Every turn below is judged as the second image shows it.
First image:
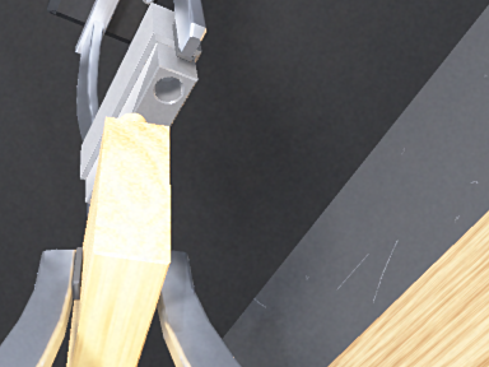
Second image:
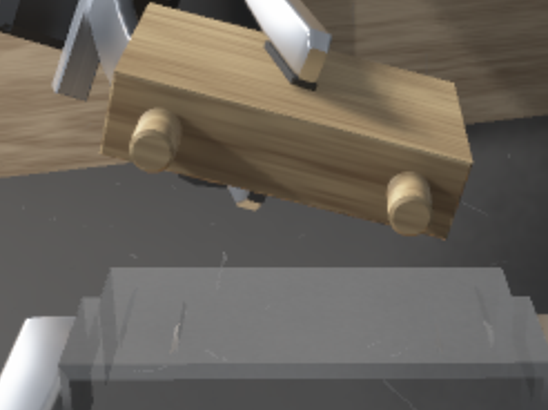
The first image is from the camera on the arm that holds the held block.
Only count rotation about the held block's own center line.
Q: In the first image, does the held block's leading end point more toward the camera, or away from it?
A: away
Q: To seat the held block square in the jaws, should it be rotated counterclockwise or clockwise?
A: clockwise
